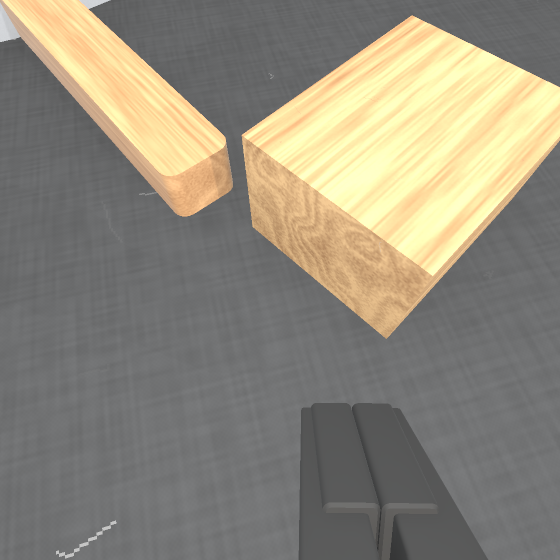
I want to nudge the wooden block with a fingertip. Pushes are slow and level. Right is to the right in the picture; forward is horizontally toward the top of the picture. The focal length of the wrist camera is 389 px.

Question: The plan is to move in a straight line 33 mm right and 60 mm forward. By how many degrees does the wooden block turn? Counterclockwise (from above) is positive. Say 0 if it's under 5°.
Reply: 19

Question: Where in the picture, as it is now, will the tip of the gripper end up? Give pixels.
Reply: (442, 227)

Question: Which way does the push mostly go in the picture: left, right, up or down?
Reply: up

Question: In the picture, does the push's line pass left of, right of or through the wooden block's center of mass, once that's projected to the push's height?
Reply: Right of it
